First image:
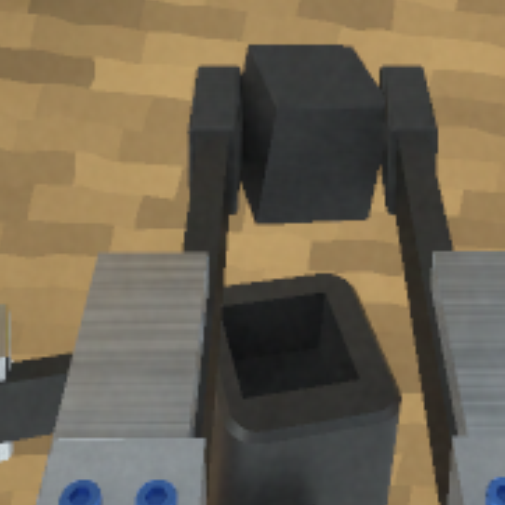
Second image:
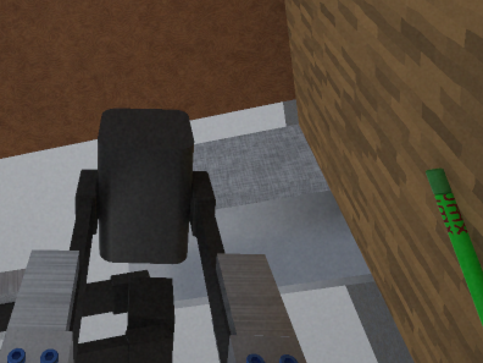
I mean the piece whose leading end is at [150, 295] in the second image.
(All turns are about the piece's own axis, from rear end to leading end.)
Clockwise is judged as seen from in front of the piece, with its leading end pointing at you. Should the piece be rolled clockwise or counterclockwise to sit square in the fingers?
Counterclockwise
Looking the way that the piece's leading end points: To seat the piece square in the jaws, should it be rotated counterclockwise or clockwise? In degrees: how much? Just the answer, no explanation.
Clockwise, 16°
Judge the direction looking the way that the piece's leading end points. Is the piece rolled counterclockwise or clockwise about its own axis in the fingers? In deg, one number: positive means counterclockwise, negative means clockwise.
+16
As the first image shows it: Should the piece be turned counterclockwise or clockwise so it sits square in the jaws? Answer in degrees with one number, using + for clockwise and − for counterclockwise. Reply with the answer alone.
+16
